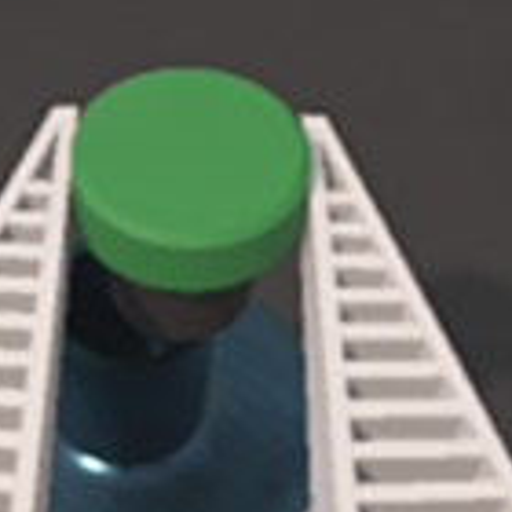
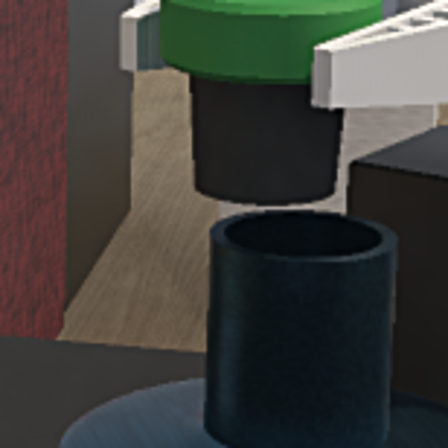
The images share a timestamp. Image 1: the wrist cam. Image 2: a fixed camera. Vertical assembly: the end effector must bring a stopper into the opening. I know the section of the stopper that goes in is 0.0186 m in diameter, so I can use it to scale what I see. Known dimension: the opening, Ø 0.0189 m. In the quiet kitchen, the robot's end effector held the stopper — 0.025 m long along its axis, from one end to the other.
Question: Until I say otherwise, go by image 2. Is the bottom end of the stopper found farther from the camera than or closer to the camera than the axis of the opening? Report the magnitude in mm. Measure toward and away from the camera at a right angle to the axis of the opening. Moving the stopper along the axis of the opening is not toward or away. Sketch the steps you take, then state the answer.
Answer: Image 2: lower end at [264, 187], opening at [303, 234]
Image 1: lower end at [181, 282], opening at [127, 297]
Let g be the gap along the axis, d the offset away from image 2's camera, and s the offset to the right in image 2
s ≈ -4.8 mm
In image 2 it looks 5.5 mm out along the axis: 0.96 g + 0.28 d = 5.5
In image 1 it looks 1.8 mm out along the axis: 0.58 g - 0.67 d - 0.45 s = 1.8
Solving: g = 4.4 mm, d = 4.4 mm
Answer: Farther, 4.4 mm
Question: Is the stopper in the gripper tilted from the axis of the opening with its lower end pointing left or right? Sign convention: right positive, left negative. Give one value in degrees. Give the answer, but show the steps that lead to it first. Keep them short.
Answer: Lower end at [264, 187]
20 mm back along its center line: [270, 25]
If it were straight, that would be at [270, 25]
The difference has a component of 0.6 px left
At about 8.5 px/mm, that's 0.6 / 8.5 = 0.1 mm
Its rear end leans asin(0.1 / 20) = 0° that way
Answer: 0
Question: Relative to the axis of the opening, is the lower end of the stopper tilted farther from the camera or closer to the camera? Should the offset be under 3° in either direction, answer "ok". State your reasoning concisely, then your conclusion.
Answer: Lower end at [264, 187]
20 mm back along its center line: [270, 25]
If it were straight, that would be at [270, 25]
The difference has a component of 0.2 px farther from the camera
At about 1.64 px/mm, that's 0.2 / 1.64 = 0.1 mm
Its rear end leans asin(0.1 / 20) = 0° that way
Answer: ok
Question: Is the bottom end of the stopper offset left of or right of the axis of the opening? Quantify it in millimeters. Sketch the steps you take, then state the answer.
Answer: Lower end at [264, 187], opening at [303, 234]
Gap along the axis ≈ 4.4 mm
Pushed straight in, it lands at [263, 222]
Its miss has a component of 40.5 px left
Scale that way ≈ 8.39 px/mm
Offset = 40.5 / 8.39 = 4.8 mm
Answer: Left, 4.8 mm
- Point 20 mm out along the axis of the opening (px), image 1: [128, 193]
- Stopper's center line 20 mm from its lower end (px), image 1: [188, 174]
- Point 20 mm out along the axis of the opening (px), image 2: [310, 71]
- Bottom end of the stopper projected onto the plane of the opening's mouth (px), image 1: [180, 303]
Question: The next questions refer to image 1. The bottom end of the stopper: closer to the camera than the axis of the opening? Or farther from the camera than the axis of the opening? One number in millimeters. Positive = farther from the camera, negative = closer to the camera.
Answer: -0.8
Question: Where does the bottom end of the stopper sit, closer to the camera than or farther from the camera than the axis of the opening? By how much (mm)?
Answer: Closer, 0.8 mm
